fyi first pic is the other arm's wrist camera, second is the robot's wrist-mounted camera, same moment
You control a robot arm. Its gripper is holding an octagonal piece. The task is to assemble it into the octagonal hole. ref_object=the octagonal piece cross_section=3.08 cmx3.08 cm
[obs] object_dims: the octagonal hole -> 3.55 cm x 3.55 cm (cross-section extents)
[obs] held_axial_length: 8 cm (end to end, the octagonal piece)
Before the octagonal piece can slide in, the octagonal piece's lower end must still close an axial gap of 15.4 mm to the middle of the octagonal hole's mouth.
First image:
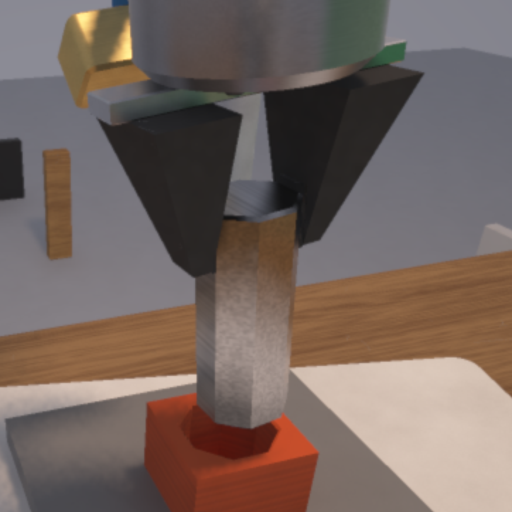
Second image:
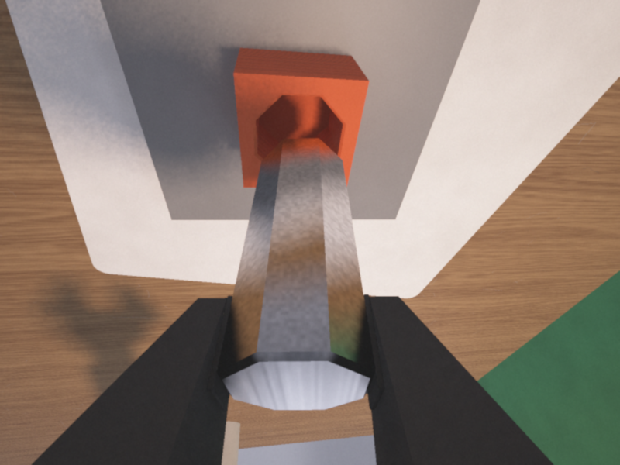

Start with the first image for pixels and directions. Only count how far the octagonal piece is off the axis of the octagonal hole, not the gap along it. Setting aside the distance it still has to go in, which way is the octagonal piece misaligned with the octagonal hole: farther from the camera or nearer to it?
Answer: Nearer
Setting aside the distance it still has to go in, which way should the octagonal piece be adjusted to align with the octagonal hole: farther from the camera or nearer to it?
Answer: Farther
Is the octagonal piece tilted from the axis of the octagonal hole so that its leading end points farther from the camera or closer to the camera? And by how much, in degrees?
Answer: farther, 3 degrees
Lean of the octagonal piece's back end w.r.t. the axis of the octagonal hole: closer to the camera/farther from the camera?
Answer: closer
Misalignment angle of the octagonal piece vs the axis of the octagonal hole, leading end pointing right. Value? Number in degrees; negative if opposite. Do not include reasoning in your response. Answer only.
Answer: +5
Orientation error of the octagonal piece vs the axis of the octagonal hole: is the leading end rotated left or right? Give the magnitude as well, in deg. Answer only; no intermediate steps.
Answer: right, 5 degrees
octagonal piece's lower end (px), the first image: (241, 402)
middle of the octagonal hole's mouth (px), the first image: (228, 426)
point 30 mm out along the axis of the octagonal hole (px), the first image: (237, 361)
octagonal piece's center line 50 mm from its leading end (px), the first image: (245, 282)
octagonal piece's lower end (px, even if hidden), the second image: (302, 173)
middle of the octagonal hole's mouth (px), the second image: (299, 140)
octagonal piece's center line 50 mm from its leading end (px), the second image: (300, 274)
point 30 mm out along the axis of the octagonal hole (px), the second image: (305, 182)
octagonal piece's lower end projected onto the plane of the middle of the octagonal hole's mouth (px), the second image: (299, 153)
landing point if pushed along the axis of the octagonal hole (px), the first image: (237, 435)
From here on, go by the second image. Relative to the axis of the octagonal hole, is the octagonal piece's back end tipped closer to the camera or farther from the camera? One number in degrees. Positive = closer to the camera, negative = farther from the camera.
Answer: +1
